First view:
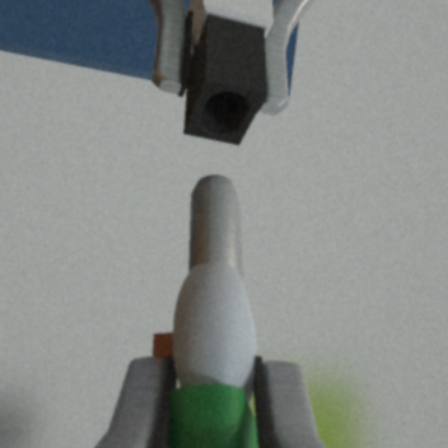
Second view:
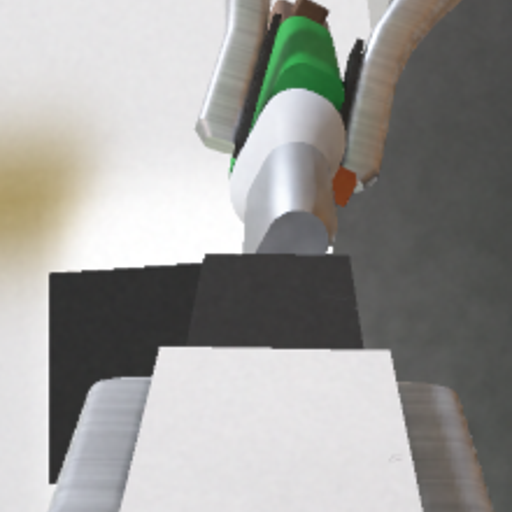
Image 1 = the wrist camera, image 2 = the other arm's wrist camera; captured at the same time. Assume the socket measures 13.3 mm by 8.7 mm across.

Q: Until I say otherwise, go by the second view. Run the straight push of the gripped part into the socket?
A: Not yet. Tilt the gripped part's tail end 2.5° away from the camera, pivoting on its tip. Roll it 26.3° clockwise, as seen from its tail end. Shift the gripped part 1.4 mm left and 0.7 mm away from the camera. Then guide it straight in.
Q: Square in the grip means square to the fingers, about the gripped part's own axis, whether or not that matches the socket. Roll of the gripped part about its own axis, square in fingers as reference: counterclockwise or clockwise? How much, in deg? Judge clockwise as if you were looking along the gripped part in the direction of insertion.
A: counterclockwise, 10.2°
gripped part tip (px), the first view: [216, 191]
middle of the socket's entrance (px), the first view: [223, 115]
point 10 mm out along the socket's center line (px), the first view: [222, 153]
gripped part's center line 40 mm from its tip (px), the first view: [216, 418]
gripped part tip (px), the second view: [289, 253]
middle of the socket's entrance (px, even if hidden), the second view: [275, 346]
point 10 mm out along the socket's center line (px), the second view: [275, 297]
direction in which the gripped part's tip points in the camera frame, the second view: [0.00, 0.22, -0.98]
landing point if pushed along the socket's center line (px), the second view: [290, 339]
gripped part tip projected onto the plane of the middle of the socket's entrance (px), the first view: [218, 111]
